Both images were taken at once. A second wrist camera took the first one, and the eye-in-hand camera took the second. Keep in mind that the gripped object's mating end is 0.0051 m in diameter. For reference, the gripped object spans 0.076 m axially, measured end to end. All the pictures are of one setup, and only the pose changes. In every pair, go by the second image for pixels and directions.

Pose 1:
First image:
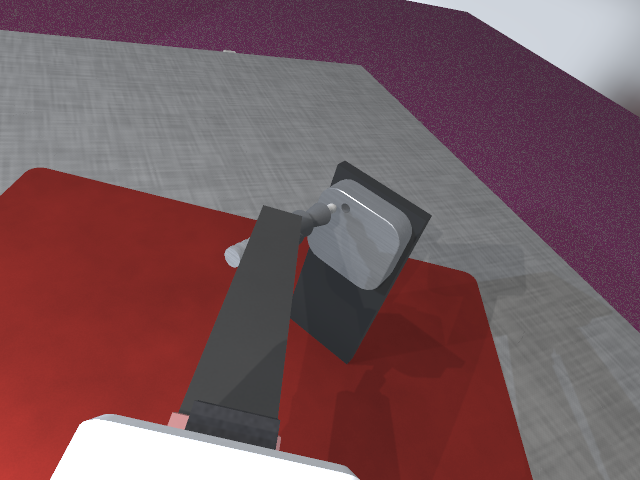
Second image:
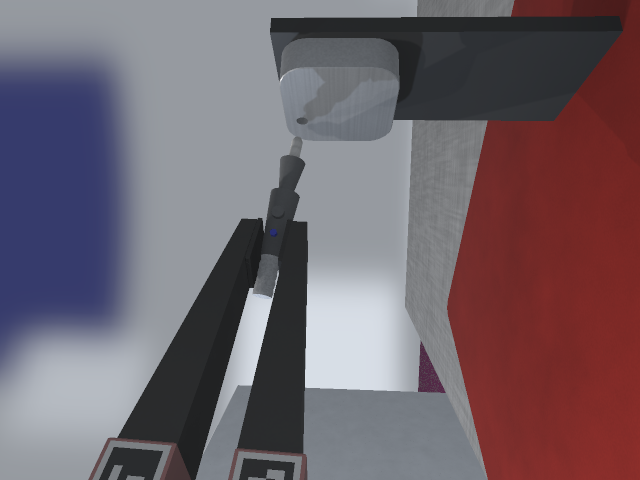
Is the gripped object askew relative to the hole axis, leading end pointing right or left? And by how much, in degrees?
8° right

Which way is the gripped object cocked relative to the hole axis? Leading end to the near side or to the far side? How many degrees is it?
1° to the near side

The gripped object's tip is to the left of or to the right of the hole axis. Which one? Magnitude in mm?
1.4 mm left

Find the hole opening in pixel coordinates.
(302, 121)

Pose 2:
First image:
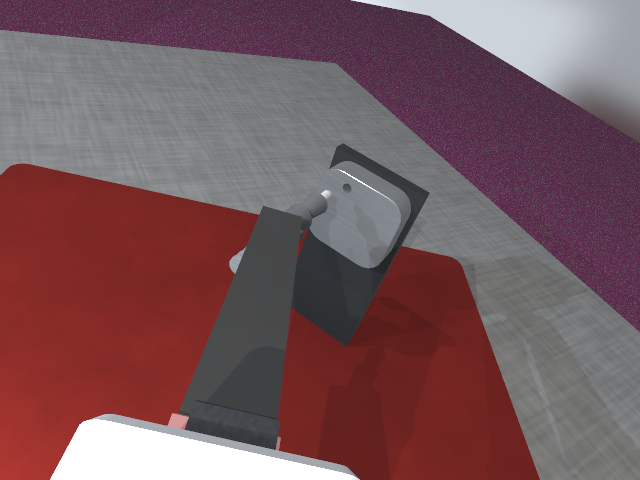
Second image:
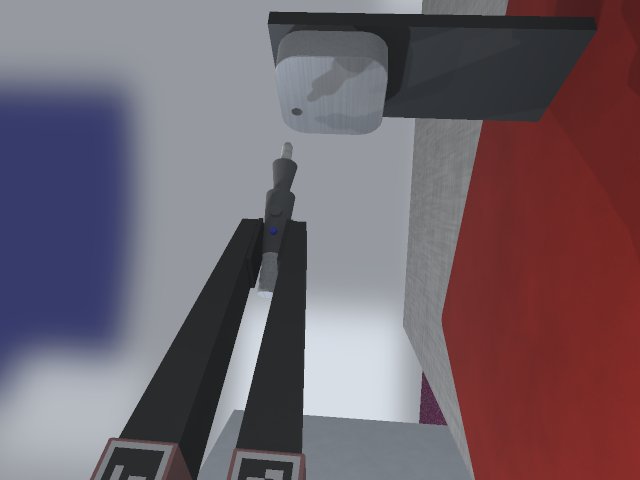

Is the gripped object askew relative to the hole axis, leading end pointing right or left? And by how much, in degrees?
1° right

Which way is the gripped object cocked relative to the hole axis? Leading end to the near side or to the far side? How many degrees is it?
3° to the far side

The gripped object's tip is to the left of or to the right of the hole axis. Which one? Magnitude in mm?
2.5 mm left

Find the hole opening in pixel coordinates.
(296, 111)

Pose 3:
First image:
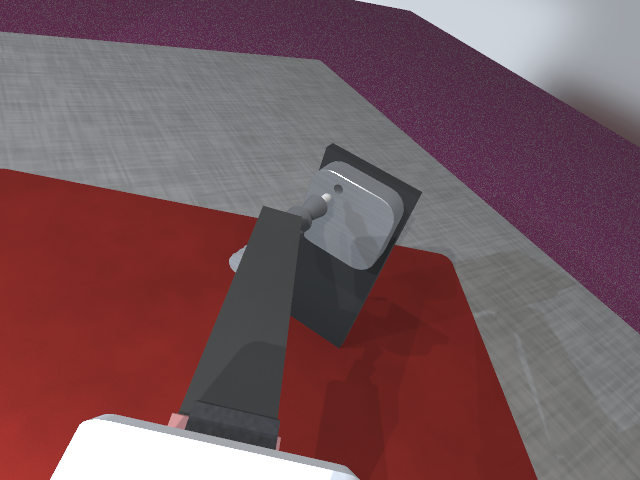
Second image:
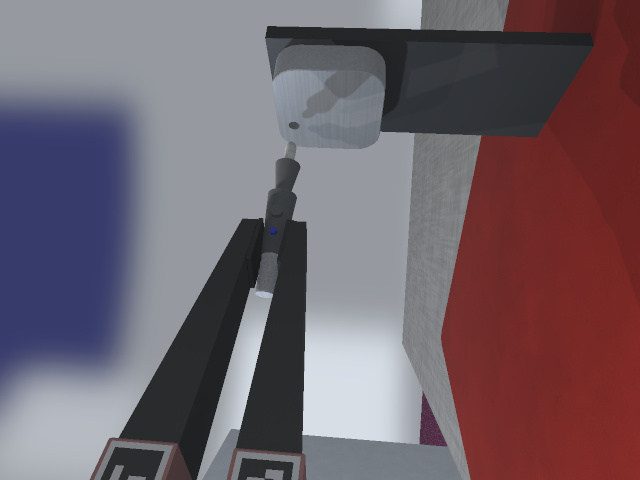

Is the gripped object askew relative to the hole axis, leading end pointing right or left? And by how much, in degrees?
2° right

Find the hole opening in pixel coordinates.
(294, 125)

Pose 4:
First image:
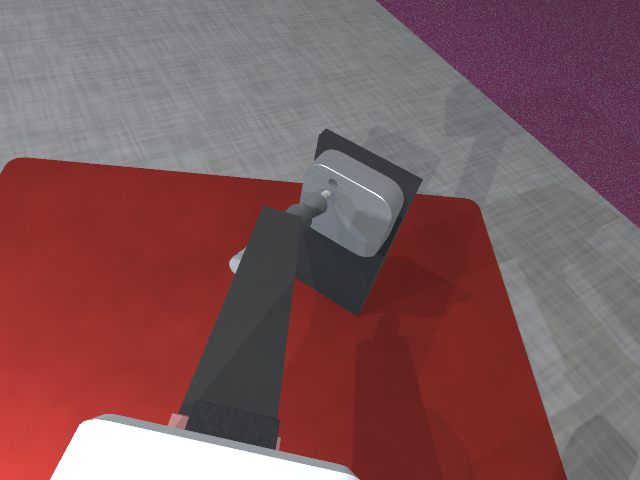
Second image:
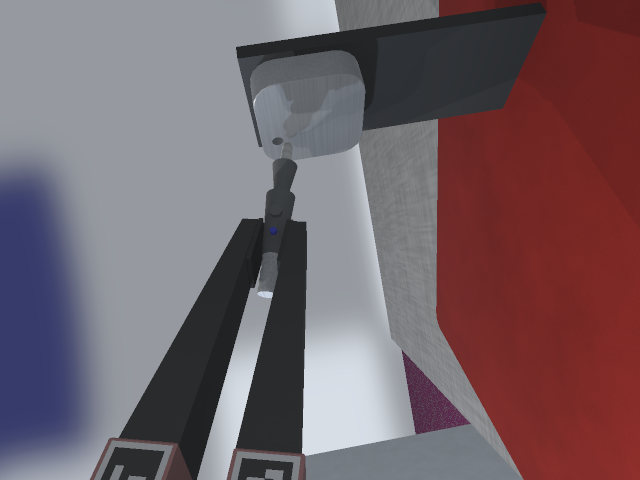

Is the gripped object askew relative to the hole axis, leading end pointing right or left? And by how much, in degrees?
14° right

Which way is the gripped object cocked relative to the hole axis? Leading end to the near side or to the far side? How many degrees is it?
1° to the near side

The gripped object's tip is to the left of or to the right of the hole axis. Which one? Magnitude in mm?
4.6 mm right

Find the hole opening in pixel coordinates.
(277, 141)

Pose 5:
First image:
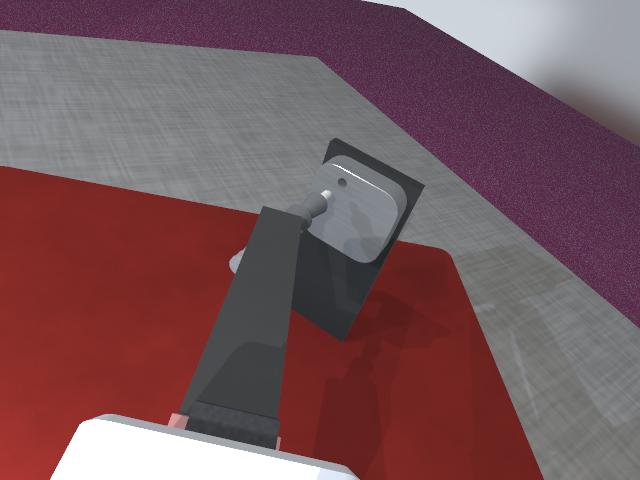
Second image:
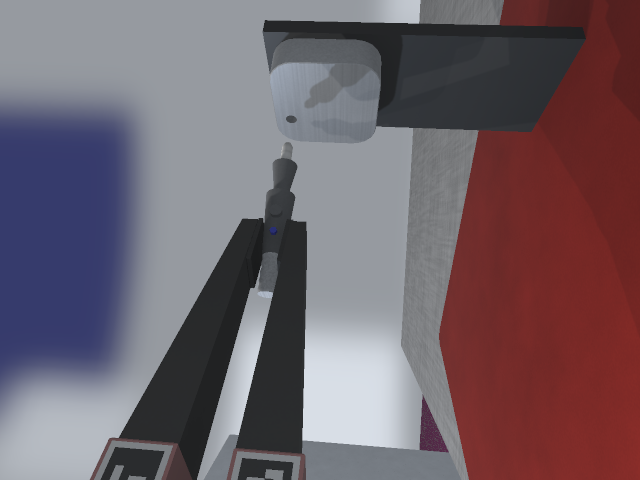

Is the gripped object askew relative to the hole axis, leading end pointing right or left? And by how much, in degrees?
0°

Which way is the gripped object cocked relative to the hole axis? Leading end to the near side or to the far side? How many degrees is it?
0°

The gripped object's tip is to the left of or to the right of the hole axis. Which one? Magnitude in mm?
0.0 mm

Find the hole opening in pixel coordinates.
(291, 119)
